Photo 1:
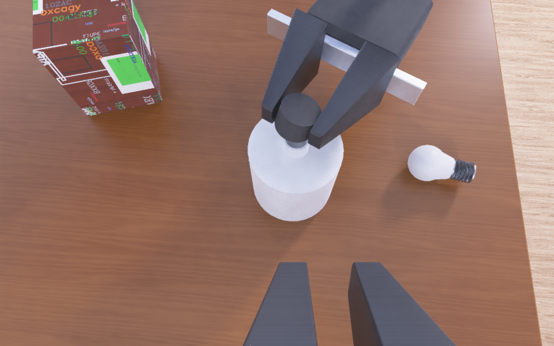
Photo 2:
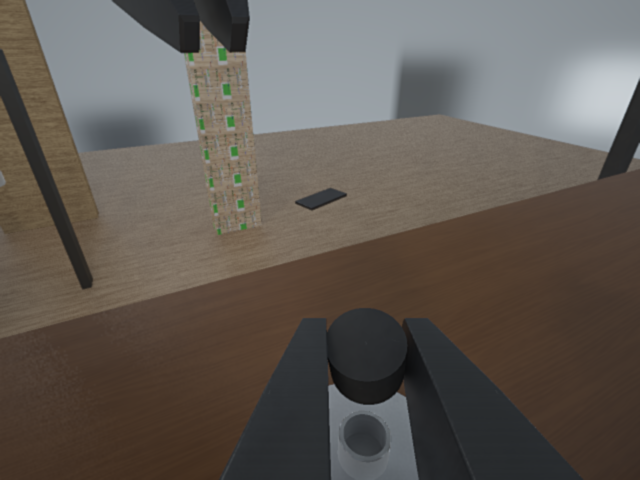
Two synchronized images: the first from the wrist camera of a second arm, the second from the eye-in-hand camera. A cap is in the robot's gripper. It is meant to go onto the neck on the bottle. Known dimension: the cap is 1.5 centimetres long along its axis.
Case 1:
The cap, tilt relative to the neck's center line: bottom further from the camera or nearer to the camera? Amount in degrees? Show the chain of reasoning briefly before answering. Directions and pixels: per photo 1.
Bottom at x=293, y=126
10 mm back along its center line: x=298, y=115
If it were straight, that would be at x=294, y=117
The difference has a component of 2.6 px further from the camera
At about 1.6 px/mm, that's 2.6 / 1.6 = 1.6 mm
Its tail end leans asin(1.6 / 10) = 9° that way, so its bottom points nearer to the camera
Answer: 9 degrees nearer
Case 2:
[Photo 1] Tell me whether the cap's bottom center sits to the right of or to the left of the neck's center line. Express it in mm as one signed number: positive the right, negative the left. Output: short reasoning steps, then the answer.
Bottom at x=293, y=126, neck at x=296, y=138
Gap along the axis ≈ 24.8 mm
Pushed straight on, it lands at x=292, y=145
Its miss has a component of 3.7 px to the left
Scale that way ≈ 1.6 px/mm
Offset = 3.7 / 1.6 = 2.3 mm
Answer: -2.3
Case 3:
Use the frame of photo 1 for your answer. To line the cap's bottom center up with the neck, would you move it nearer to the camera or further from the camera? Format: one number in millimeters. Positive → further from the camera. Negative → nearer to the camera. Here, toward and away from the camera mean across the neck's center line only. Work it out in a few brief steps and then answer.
Photo 1: bottom at x=293, y=126, neck at x=296, y=138
Photo 2: bottom at x=366, y=367, neck at x=364, y=434
Let g be the gap along the axis, d the offset away from photo 1's camera, and s the offset to the right in photo 1
s ≈ -2.3 mm
In photo 1 it looks 6.5 mm out along the axis: 0.46 g + 0.89 d + 0.01 s = 6.5
In photo 2 it looks 17.9 mm out along the axis: 0.53 g - 0.66 d - 0.53 s = 17.9
Solving: g = 24.7 mm, d = -5.4 mm
Answer: +5.4
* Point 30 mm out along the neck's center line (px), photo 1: x=298, y=113
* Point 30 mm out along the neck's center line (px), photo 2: x=371, y=371
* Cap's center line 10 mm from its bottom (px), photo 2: x=365, y=351
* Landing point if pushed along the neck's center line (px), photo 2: x=362, y=417
